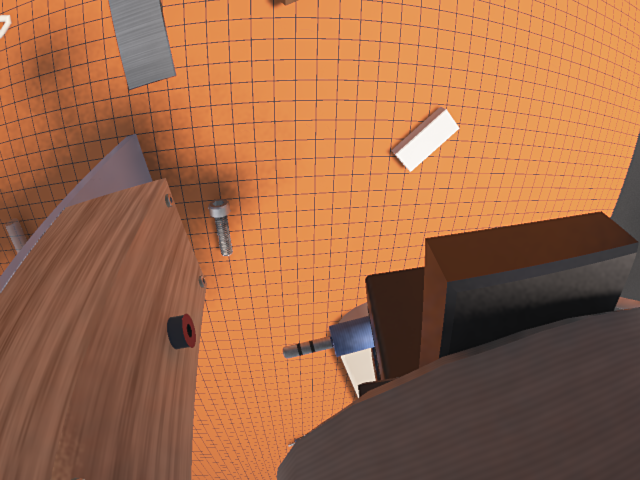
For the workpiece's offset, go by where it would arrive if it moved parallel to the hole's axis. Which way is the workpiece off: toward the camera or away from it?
Away from the camera, 10 mm.
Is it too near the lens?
No
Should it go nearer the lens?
Yes
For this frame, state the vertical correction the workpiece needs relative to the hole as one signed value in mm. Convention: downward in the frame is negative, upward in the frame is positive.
+10 mm
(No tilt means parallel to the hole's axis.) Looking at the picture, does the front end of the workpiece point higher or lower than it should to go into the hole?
lower
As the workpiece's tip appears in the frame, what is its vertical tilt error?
Tip tilted down
